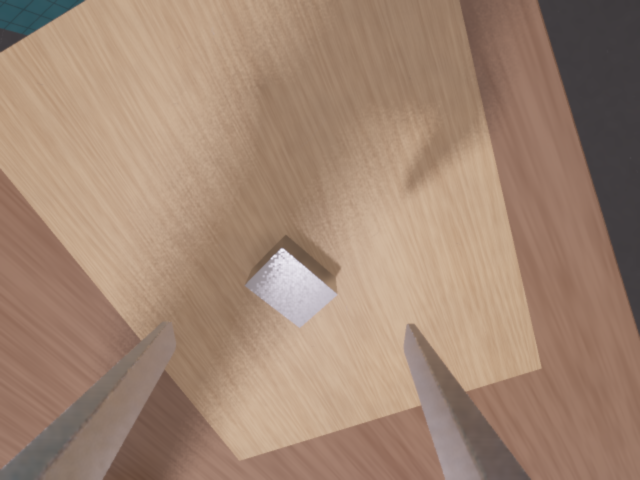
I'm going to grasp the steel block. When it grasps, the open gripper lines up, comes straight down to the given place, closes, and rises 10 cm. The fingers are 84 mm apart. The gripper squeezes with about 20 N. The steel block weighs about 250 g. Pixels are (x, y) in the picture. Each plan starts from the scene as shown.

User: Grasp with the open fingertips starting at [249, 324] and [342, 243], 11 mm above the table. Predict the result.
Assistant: It's held firmly, and lifts cleanly.

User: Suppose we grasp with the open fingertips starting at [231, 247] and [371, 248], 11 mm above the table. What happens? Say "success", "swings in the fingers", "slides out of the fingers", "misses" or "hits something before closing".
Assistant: slides out of the fingers

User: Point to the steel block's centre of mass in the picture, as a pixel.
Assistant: [292, 281]

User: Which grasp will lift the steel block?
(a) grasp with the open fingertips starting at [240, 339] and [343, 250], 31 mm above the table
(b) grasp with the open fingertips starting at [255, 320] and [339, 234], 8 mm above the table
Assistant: (b)

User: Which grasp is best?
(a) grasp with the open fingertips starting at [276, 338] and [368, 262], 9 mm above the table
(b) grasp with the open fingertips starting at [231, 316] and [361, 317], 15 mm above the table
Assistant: (a)
